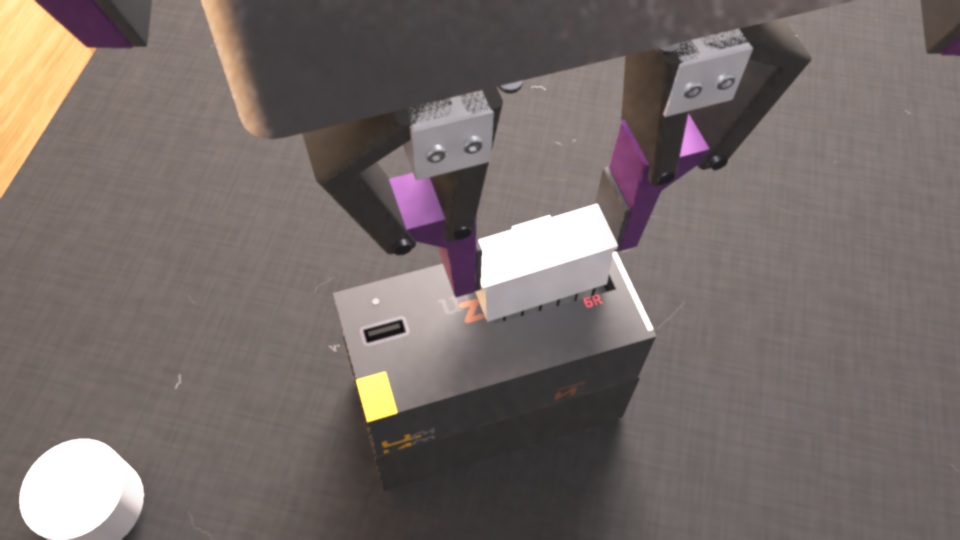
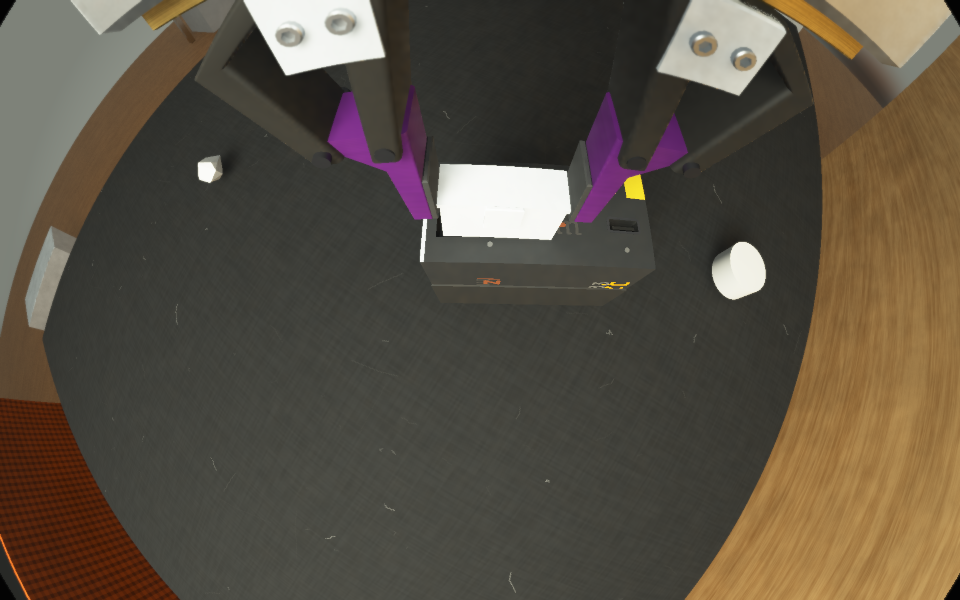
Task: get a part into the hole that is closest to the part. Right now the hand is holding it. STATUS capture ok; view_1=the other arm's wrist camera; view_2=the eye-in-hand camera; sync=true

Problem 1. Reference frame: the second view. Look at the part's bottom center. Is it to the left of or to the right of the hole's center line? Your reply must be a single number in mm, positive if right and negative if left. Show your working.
Bottom at (497, 219), hole at (490, 218)
Gap along the axis ≈ 1.3 mm
Pushed straight in, it lands at (497, 221)
Its miss has a component of 7.5 px right
Scale that way ≈ 2.7 px/mm
Offset = 7.5 / 2.7 = 2.8 mm
Answer: 2.8
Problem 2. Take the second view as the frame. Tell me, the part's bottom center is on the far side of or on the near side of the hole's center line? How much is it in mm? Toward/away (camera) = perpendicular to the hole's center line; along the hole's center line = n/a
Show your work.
The second view: bottom at (497, 219), hole at (490, 218)
The first view: bottom at (539, 283), hole at (547, 285)
Let g be the gap along the axis, d the offset away from the second view's camera, and s the offset to the right in the second view
s ≈ 2.8 mm
In the second view it looks -0.2 mm out along the axis: 0.44 g + 0.9 d - 0.02 s = -0.2
In the first view it looks 0.2 mm out along the axis: 0.5 g - 0.78 d - 0.39 s = 0.2
Solving: g = 1.3 mm, d = -0.8 mm
Answer: 0.8 mm to the near side
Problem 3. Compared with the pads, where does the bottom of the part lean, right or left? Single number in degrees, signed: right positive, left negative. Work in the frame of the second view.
-3
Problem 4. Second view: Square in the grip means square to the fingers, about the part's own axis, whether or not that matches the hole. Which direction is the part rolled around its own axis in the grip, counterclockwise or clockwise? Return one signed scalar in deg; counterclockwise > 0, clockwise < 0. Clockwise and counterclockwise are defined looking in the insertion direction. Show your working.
Across its bottom, its midline runs from (444, 218) to (549, 222)
Square in the fingers, that would run from (444, 218) to (549, 222)
So it's rolled about 0°
Answer: 0
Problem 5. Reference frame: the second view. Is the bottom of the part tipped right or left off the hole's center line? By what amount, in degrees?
3° left
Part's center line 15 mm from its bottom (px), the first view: (540, 259)
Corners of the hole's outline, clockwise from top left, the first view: (479, 282), (597, 249), (616, 289), (495, 323)
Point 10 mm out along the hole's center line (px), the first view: (550, 269)
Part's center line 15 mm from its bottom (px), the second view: (502, 199)
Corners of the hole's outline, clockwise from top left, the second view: (438, 200), (542, 202), (544, 239), (435, 236)
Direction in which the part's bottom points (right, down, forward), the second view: [-0.04, 0.23, 0.97]
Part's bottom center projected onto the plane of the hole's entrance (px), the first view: (538, 285)
